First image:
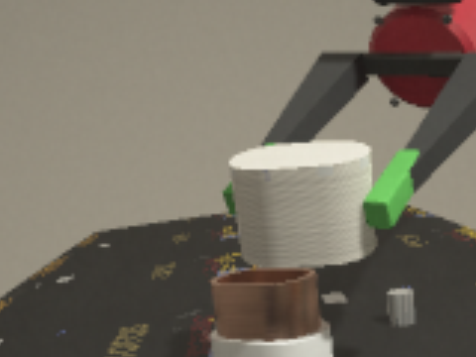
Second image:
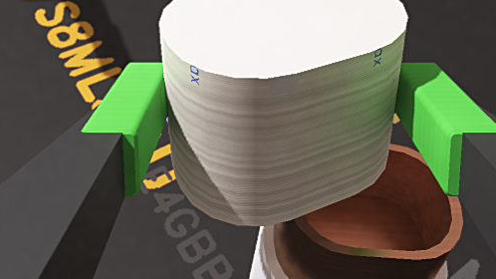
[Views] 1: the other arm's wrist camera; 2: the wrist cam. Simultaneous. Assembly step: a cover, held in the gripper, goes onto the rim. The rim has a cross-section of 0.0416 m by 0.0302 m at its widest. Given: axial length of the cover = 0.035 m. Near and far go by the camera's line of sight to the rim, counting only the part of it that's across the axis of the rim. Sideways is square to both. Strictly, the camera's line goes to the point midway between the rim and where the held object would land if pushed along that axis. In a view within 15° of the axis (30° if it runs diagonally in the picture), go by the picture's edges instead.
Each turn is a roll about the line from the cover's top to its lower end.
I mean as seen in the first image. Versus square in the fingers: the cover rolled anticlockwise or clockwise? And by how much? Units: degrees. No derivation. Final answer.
anticlockwise, 25.1°
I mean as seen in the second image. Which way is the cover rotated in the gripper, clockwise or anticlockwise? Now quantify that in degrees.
anticlockwise, 25.1°
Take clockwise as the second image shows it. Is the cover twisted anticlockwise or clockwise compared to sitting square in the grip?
anticlockwise
